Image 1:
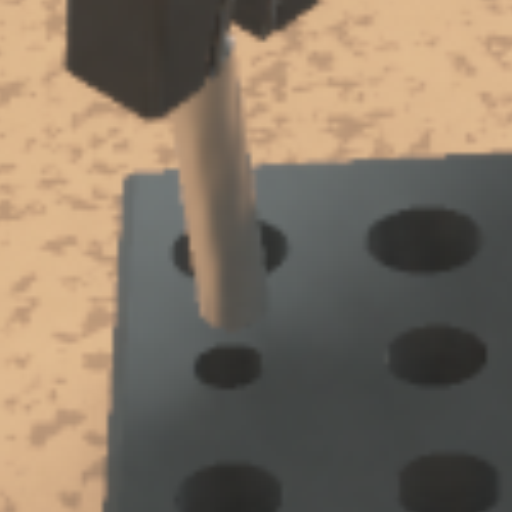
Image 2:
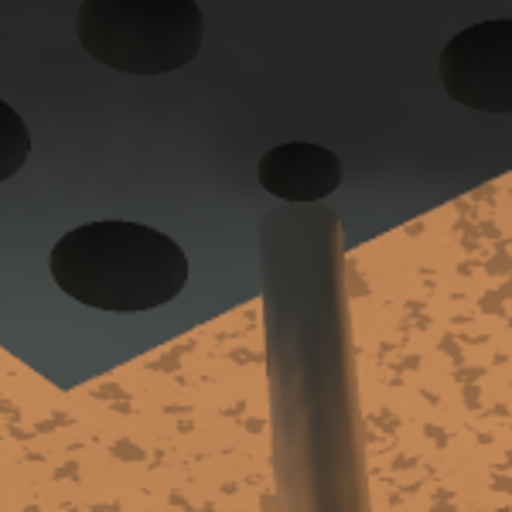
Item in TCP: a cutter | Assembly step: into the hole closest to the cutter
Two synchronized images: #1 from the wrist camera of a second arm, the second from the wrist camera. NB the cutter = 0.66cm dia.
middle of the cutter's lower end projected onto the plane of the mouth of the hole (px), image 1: (240,371)
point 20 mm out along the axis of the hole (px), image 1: (214,189)
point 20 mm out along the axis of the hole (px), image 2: (296,366)
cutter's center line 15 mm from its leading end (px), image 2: (312,375)
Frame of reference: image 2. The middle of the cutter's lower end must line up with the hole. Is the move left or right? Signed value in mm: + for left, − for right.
0
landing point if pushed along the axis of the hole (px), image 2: (300,160)
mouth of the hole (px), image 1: (229,366)
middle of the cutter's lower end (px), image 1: (235,311)
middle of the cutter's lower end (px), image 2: (299,224)
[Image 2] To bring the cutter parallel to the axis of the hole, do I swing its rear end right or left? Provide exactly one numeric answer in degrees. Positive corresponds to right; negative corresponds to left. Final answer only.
-5
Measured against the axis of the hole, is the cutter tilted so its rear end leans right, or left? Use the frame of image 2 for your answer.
right
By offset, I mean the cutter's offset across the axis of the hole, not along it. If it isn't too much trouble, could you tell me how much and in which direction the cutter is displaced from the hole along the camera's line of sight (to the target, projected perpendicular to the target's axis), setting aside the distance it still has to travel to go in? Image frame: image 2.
1 mm toward the camera
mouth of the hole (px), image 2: (300,172)
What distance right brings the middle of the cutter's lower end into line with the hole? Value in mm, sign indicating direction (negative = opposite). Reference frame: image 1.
-1
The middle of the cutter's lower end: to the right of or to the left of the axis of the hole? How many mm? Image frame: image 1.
right, 1 mm
